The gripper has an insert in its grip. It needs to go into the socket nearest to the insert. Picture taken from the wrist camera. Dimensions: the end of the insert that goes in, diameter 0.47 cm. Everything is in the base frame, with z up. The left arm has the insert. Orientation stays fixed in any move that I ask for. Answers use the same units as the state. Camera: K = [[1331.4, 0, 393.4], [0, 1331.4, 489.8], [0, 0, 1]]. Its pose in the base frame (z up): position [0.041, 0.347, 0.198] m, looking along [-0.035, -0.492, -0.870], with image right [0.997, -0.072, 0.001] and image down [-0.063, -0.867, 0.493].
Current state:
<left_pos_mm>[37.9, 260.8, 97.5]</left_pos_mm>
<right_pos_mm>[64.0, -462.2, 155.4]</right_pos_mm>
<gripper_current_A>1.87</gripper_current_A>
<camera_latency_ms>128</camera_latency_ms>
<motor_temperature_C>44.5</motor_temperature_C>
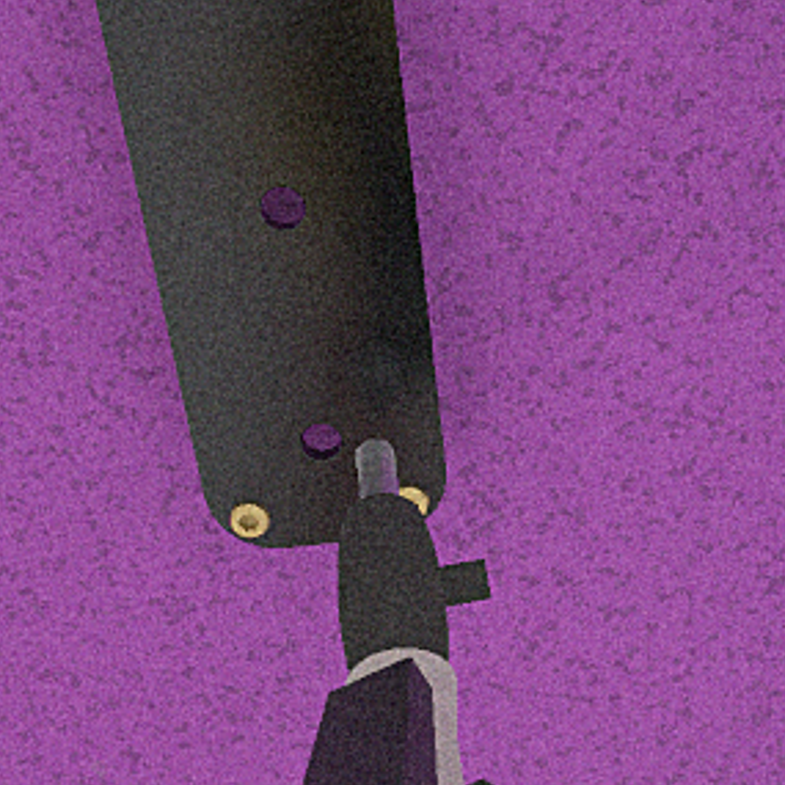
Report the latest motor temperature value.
44.5 C
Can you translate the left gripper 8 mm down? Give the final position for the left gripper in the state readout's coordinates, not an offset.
[37.9, 260.8, 89.5]
